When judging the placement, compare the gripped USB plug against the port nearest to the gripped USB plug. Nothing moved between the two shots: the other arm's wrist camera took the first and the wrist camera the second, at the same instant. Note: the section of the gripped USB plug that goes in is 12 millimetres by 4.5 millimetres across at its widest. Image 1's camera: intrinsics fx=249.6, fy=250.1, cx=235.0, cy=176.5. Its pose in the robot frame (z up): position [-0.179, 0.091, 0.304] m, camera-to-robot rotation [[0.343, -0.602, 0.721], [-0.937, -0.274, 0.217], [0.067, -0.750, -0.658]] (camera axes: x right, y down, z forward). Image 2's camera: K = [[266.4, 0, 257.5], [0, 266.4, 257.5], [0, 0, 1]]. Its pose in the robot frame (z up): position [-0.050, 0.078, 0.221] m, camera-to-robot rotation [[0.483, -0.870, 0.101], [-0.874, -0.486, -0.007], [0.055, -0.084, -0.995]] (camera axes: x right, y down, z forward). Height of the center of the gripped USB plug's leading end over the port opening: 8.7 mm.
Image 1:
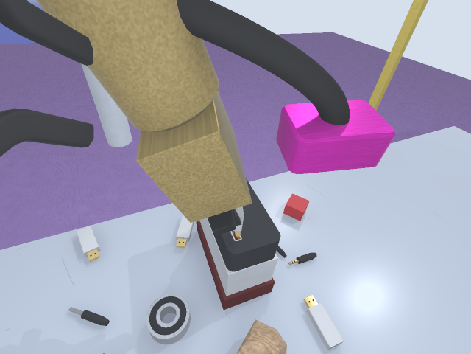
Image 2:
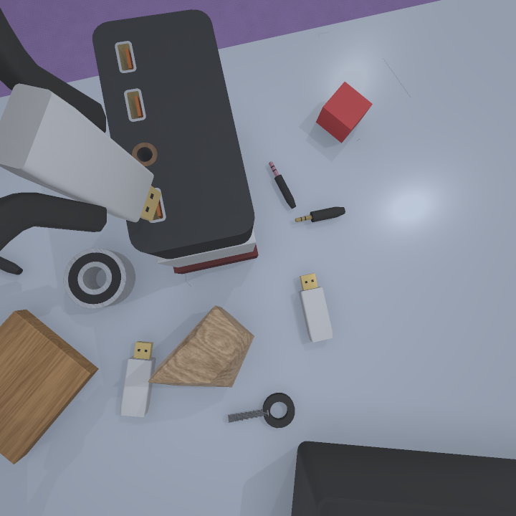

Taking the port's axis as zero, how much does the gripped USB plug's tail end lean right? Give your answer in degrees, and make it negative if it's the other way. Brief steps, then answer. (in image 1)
Leading end at (238, 231)
10 mm back along its center line: (237, 224)
If it were straight, that would be at (239, 224)
The difference has a component of 2.0 px left
At about 1.11 px/mm, that's 2.0 / 1.11 = 1.8 mm
Its tail end leans asin(1.8 / 10) = 10° that way, so its leading end points right
Answer: -10

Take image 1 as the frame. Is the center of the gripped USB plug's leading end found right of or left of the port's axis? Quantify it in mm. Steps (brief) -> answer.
Leading end at (238, 231), port at (235, 234)
Gap along the axis ≈ 8.7 mm
Pushed straight in, it lands at (238, 236)
Its miss has a component of 2.7 px right
Scale that way ≈ 1.05 px/mm
Offset = 2.7 / 1.05 = 2.6 mm
Answer: Right, 2.6 mm

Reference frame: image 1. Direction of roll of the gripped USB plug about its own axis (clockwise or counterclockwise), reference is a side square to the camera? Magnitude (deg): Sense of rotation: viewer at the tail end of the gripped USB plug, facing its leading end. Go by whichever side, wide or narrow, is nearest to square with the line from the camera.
Clockwise, 15°

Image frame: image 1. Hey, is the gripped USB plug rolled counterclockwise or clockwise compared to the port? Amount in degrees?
Clockwise, 29°

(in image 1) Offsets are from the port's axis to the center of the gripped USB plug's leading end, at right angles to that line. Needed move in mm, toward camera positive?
-2.2 mm

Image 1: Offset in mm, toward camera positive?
2.2 mm

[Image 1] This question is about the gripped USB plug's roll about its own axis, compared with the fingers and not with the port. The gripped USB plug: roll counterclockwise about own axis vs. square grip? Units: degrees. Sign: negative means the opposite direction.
-16
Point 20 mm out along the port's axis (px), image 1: (237, 221)
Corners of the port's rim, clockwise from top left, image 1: (230, 229), (235, 228), (240, 238), (235, 240)
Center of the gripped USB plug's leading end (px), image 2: (152, 206)
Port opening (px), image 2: (154, 205)
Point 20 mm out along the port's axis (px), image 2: (136, 189)
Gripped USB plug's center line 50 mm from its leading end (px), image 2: (31, 132)
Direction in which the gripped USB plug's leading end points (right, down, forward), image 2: [0.12, 0.12, 0.98]
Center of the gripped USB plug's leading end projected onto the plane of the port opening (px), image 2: (159, 211)
